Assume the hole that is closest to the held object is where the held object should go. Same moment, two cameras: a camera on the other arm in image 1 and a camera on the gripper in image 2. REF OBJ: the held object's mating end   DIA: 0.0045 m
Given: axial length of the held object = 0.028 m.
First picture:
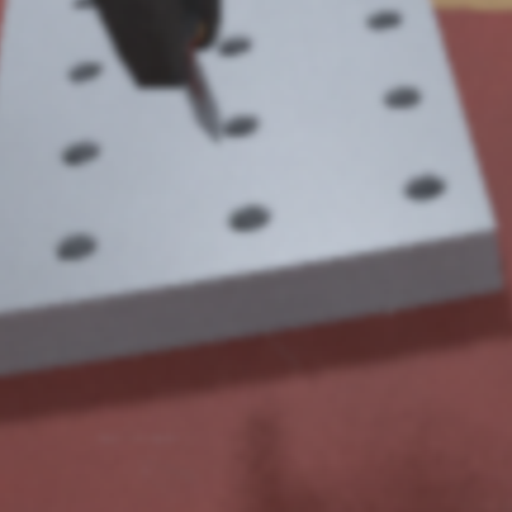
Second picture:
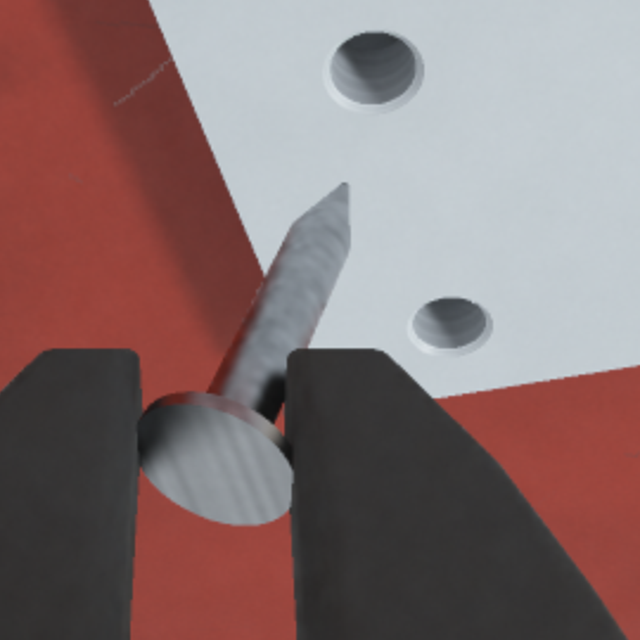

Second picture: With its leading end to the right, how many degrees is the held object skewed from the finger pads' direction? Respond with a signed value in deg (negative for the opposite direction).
20
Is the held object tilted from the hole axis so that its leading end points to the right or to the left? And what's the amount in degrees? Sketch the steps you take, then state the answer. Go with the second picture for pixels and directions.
Leading end at x=345, y=185
20 mm back along its center line: x=258, y=370
If it were straight, that would be at x=345, y=388
The difference has a component of 87.1 px to the left
At about 16.25 px/mm, that's 87.1 / 16.25 = 5.4 mm
Its tail end leans asin(5.4 / 20) = 16° that way, so its leading end points to the right
=> 16 deg right
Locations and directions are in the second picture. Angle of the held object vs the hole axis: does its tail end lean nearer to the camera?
Yes
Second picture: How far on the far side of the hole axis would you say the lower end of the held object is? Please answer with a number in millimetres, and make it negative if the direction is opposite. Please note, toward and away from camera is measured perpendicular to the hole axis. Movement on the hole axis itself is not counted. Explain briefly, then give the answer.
The second picture: leading end at x=345, y=185, hole at x=373, y=73
The first picture: leading end at x=219, y=143, hole at x=249, y=218
Let g be the gap along the axis, d the offset away from the second picture's camera, and s the offset to the right in the second picture
s ≈ -2.3 mm
In the second picture it looks 8.1 mm out along the axis: 0.55 g + 0.84 d + 0.02 s = 8.1
In the first picture it looks 13.6 mm out along the axis: 0.83 g - 0.17 d + 0.53 s = 13.6
Solving: g = 17.5 mm, d = -1.8 mm
=> -1.8
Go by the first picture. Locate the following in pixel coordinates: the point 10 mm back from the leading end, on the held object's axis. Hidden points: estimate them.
x=203, y=104
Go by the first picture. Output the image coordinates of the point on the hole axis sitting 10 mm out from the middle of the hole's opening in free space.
x=239, y=171
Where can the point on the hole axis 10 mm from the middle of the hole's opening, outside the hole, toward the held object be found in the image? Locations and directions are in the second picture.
x=375, y=142
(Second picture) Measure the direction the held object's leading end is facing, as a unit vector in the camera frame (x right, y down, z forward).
[0.35, -0.61, 0.71]
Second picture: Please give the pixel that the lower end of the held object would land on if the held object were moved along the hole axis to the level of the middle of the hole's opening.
x=344, y=56
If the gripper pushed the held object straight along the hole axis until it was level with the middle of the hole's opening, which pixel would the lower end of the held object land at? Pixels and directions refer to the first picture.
x=237, y=226
